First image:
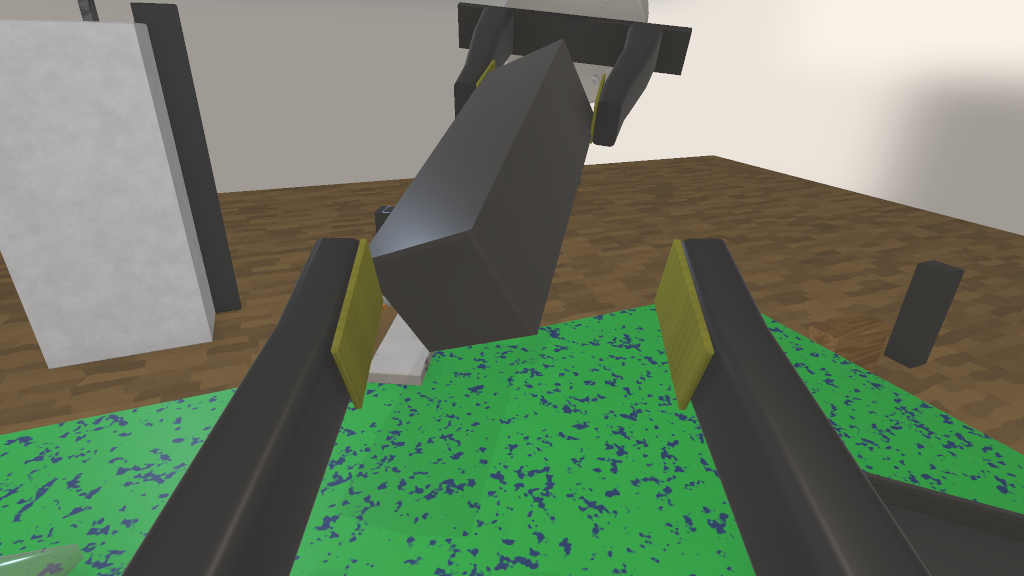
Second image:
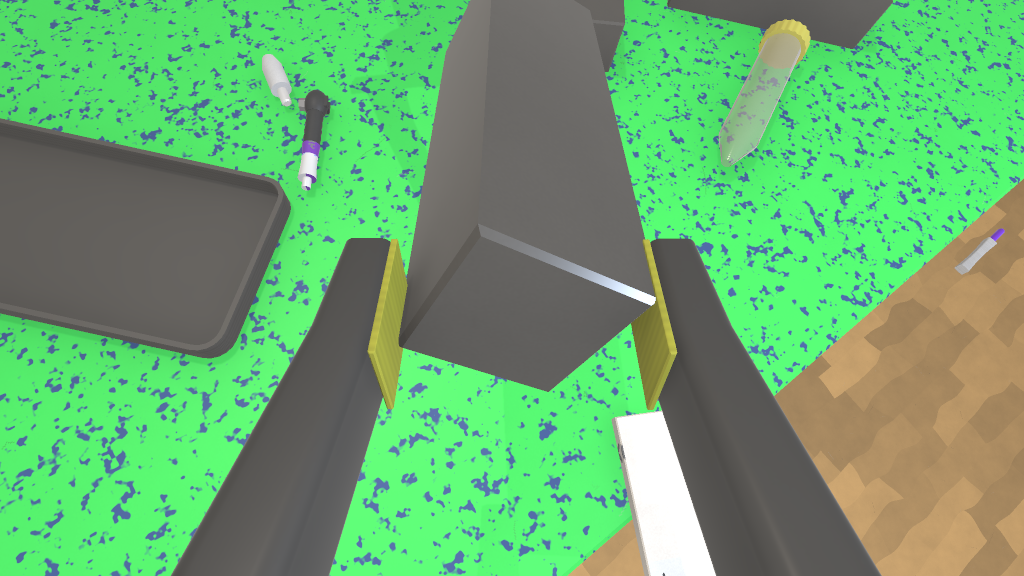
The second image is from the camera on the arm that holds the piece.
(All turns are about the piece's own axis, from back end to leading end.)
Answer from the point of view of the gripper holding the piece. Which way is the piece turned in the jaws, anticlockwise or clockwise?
Clockwise

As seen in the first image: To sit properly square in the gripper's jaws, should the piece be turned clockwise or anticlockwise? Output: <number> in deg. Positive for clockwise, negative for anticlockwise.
29.2

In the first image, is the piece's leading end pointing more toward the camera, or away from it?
Toward

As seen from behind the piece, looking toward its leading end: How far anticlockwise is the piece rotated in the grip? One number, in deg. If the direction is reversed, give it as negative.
-29.2
